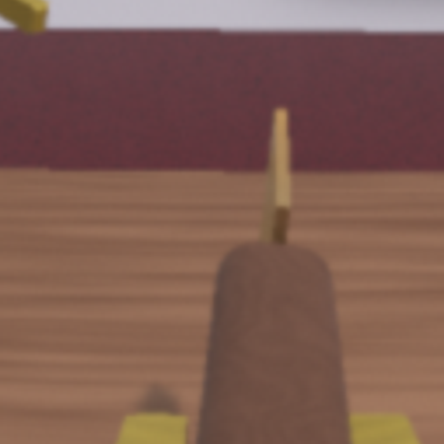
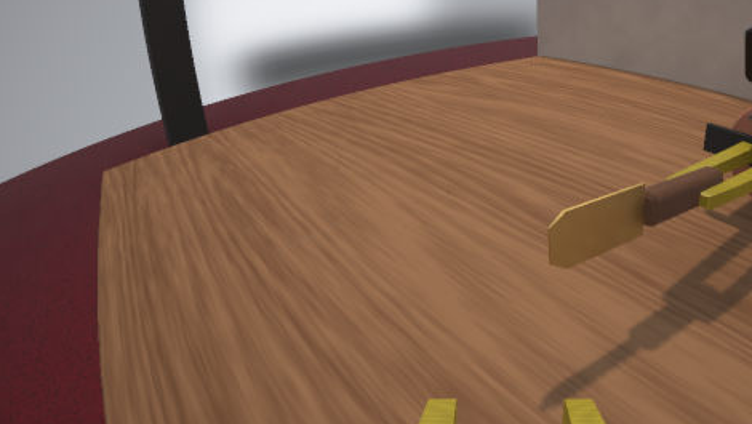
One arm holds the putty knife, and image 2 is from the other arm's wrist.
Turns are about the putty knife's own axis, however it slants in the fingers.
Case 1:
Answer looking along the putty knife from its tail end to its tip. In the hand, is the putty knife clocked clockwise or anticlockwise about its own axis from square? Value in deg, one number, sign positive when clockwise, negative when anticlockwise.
6
